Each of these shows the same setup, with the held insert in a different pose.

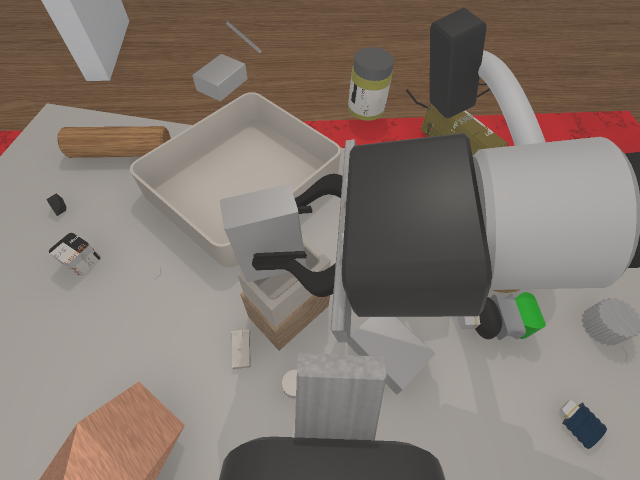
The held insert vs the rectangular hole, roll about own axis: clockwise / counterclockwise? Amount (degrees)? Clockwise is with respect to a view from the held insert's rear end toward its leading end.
clockwise, 29 degrees
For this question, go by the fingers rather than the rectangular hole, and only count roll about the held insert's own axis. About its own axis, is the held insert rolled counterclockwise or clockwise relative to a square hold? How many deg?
counterclockwise, 21 degrees
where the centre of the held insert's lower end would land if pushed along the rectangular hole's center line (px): [274, 267]
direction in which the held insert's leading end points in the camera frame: [0.05, 0.58, 0.81]

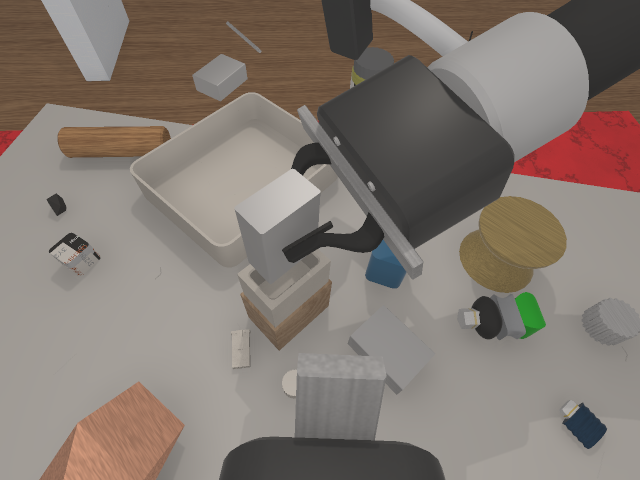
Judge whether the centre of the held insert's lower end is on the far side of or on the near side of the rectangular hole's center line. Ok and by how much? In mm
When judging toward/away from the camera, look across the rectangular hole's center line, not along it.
near side, 1.5 mm
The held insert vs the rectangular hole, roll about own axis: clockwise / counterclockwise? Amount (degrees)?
0 degrees
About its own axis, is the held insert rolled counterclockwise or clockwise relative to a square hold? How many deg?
counterclockwise, 16 degrees
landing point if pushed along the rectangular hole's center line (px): [285, 269]
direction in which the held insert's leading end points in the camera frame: [-0.04, 0.52, 0.85]

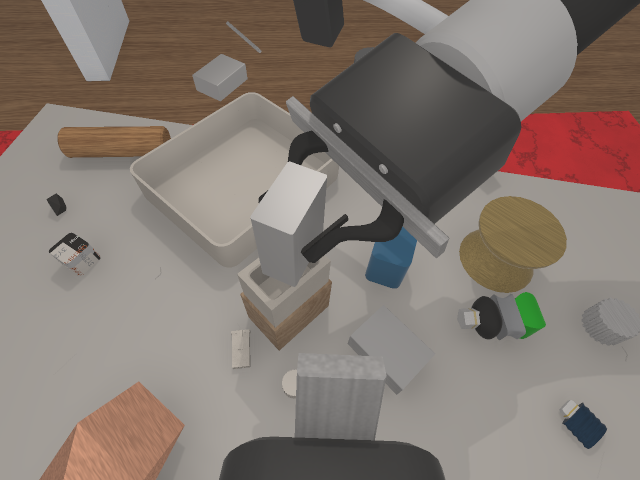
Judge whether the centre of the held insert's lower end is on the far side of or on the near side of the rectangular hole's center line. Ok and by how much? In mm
near side, 7.0 mm
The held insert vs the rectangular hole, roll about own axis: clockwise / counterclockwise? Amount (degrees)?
counterclockwise, 22 degrees
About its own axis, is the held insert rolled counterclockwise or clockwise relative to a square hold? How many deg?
counterclockwise, 28 degrees
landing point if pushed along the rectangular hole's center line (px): [294, 276]
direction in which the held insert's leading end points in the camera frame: [-0.04, 0.52, 0.85]

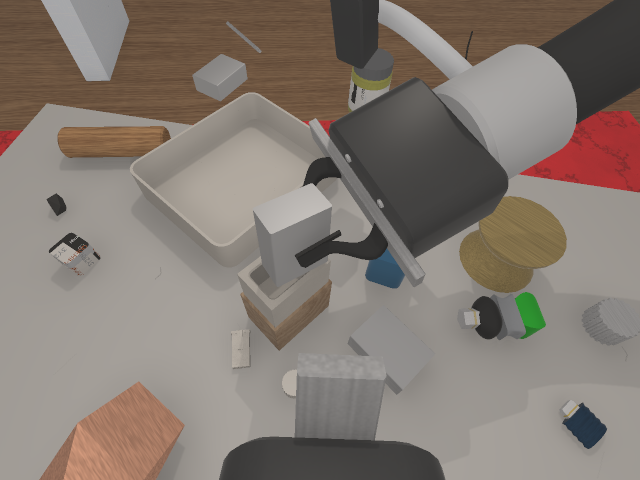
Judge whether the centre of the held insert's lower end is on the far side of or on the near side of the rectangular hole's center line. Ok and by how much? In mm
far side, 1.2 mm
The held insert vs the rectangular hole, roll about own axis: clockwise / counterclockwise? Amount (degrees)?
clockwise, 11 degrees
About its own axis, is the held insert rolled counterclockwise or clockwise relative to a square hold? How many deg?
counterclockwise, 4 degrees
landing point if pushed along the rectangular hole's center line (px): [295, 264]
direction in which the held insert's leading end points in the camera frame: [-0.04, 0.60, 0.80]

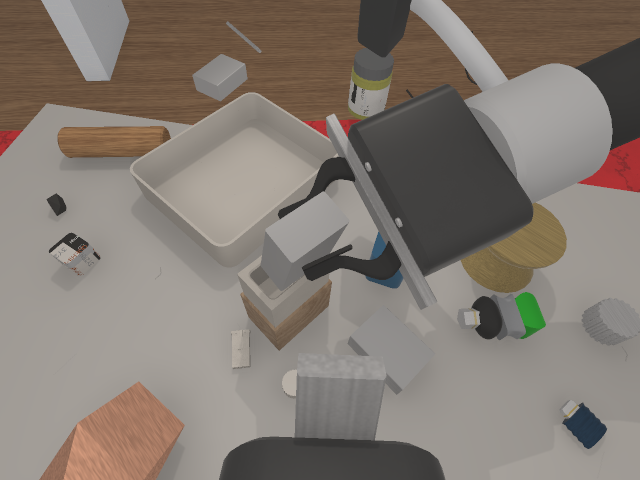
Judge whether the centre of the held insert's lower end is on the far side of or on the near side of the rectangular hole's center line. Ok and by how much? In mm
near side, 3.2 mm
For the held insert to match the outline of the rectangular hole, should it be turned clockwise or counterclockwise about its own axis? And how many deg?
counterclockwise, 3 degrees
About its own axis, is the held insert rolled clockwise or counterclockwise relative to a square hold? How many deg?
counterclockwise, 15 degrees
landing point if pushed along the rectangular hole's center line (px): [295, 270]
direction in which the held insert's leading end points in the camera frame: [-0.20, 0.36, 0.91]

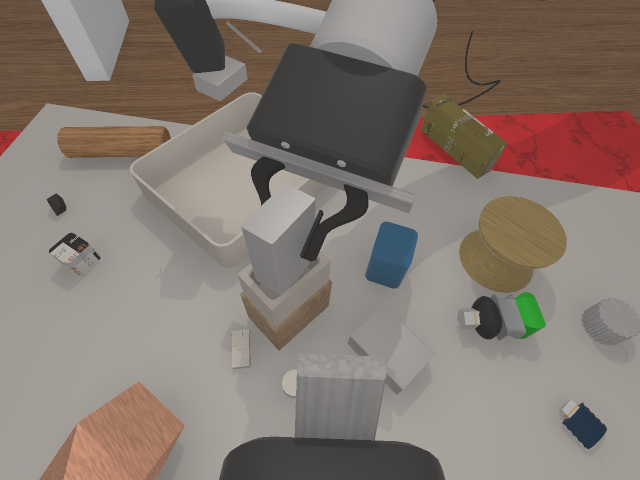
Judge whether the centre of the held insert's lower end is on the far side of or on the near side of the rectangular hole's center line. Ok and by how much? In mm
near side, 1.9 mm
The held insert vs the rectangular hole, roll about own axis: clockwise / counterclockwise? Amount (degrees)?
counterclockwise, 11 degrees
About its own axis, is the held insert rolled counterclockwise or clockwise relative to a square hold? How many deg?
clockwise, 11 degrees
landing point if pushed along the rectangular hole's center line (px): [287, 269]
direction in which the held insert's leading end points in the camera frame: [0.00, 0.60, 0.80]

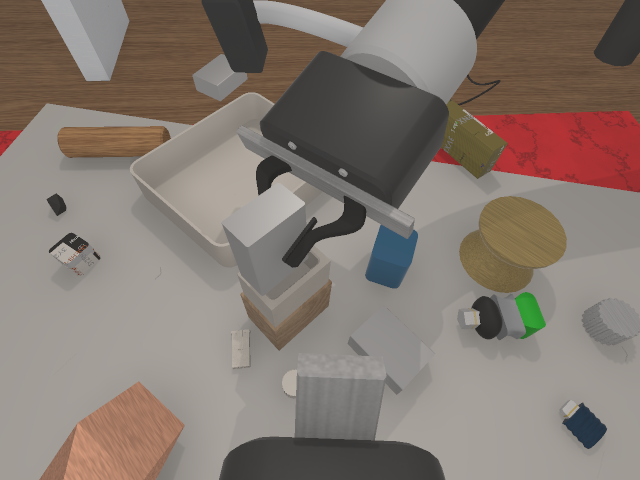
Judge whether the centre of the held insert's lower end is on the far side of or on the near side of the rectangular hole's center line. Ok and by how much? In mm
near side, 4.6 mm
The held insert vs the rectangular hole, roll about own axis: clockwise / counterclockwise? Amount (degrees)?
counterclockwise, 1 degree
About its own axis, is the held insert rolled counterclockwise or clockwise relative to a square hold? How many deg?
clockwise, 8 degrees
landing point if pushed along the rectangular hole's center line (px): [276, 274]
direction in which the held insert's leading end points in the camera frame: [0.00, 0.55, 0.83]

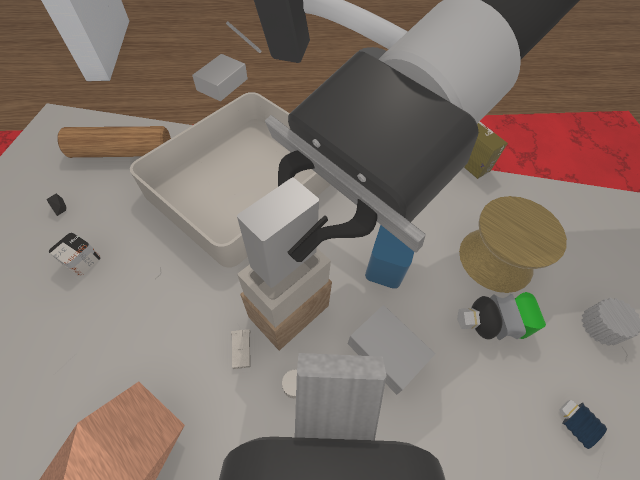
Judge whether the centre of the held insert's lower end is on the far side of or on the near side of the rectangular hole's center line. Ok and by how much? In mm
0.0 mm
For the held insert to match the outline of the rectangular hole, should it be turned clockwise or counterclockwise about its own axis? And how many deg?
0 degrees
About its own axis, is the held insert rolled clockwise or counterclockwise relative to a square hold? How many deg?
0 degrees
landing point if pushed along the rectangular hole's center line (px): [284, 267]
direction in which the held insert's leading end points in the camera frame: [-0.04, 0.52, 0.85]
